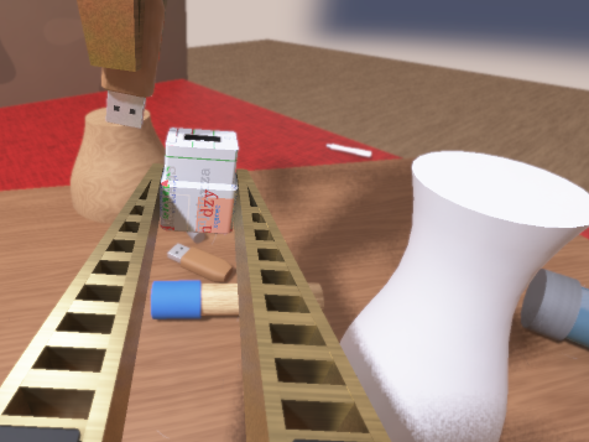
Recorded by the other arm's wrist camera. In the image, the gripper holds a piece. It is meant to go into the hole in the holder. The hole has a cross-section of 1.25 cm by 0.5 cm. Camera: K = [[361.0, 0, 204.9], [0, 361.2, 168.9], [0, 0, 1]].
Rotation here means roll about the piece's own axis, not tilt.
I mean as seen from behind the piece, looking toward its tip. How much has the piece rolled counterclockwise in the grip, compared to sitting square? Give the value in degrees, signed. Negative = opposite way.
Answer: 13
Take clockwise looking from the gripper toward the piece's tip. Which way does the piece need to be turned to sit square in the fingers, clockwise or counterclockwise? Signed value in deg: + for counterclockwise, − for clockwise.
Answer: -13
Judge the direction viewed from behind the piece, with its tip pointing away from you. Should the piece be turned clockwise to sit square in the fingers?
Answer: Yes
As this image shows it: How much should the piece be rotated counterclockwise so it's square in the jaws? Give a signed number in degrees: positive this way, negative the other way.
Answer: -13
